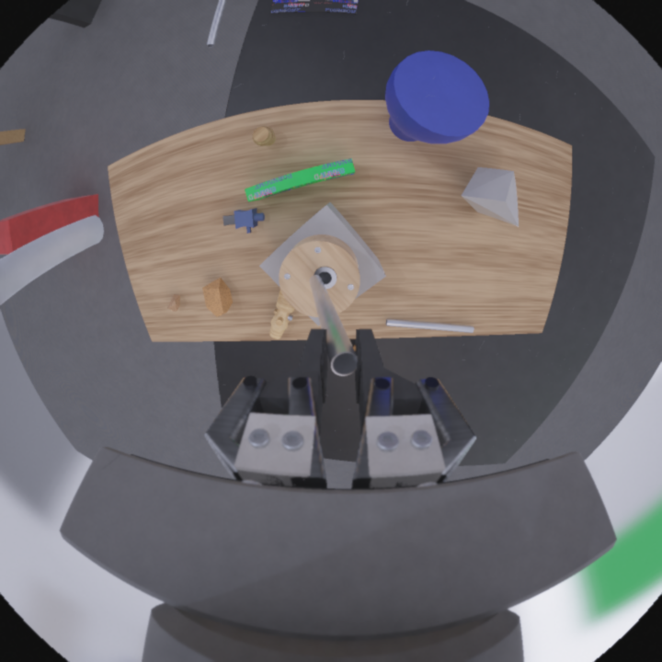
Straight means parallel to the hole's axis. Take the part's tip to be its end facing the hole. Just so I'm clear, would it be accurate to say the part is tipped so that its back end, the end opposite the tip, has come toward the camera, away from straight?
Yes

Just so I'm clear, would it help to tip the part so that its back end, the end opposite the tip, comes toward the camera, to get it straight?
No

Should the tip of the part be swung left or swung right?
It should be swung right.

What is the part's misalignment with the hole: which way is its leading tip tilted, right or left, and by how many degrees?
Left, 8 degrees

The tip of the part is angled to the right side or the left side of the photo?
It is angled to the left side.

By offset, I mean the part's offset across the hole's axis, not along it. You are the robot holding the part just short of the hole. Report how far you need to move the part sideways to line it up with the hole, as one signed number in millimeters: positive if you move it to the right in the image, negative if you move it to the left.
+7.1 mm

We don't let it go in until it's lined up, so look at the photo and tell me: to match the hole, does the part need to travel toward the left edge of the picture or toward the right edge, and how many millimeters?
Toward the right edge, 7.1 mm

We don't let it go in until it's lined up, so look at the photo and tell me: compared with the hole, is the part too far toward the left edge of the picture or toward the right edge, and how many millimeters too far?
Toward the left edge, 7.1 mm
